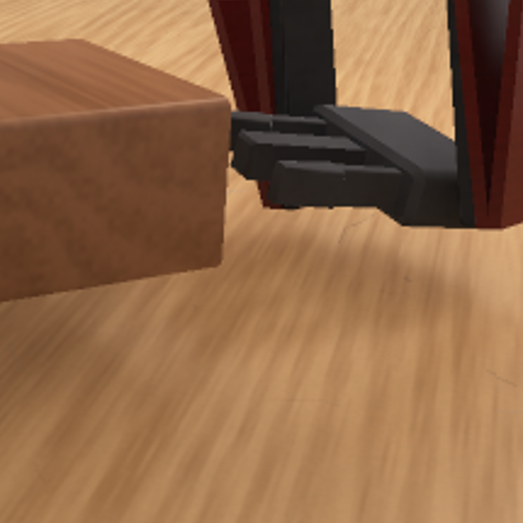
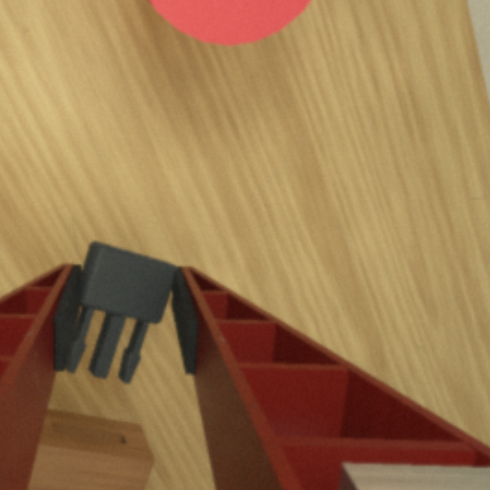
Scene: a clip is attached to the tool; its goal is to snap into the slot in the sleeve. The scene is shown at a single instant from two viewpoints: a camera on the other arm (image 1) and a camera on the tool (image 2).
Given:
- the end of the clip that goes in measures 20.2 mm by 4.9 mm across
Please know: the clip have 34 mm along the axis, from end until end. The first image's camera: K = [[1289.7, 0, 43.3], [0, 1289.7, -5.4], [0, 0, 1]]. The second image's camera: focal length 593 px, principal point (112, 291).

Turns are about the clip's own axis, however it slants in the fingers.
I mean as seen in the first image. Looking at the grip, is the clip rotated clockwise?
Yes
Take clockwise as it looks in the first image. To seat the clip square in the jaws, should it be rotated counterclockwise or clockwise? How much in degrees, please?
Counterclockwise, 22 degrees
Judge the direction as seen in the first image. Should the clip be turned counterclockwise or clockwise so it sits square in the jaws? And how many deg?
Counterclockwise, 22 degrees
